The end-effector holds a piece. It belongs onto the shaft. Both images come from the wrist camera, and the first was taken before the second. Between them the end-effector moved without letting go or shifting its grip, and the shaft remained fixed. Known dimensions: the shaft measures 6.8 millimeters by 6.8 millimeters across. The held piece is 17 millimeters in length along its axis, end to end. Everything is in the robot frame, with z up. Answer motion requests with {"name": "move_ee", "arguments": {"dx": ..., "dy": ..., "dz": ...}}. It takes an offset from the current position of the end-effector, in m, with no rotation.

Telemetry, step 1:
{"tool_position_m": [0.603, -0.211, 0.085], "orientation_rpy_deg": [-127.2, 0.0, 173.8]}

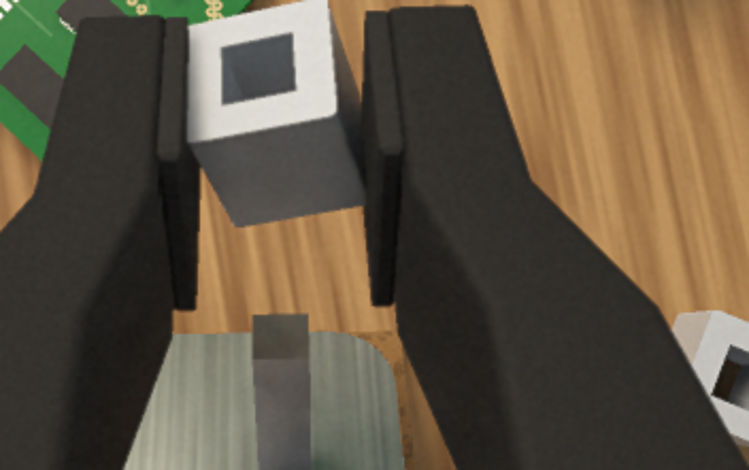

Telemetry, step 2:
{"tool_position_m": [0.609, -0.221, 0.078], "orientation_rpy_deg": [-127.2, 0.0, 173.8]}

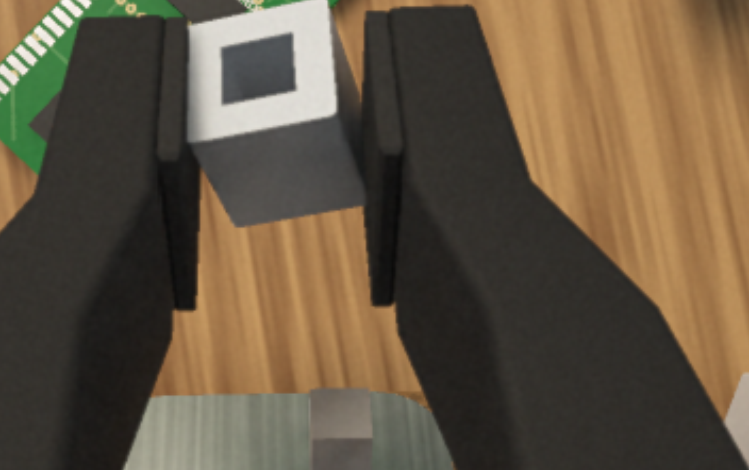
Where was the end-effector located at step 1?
[0.603, -0.211, 0.085]
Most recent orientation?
[-127.2, 0.0, 173.8]
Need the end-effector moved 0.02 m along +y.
{"name": "move_ee", "arguments": {"dx": 0.000, "dy": 0.020, "dz": 0.000}}
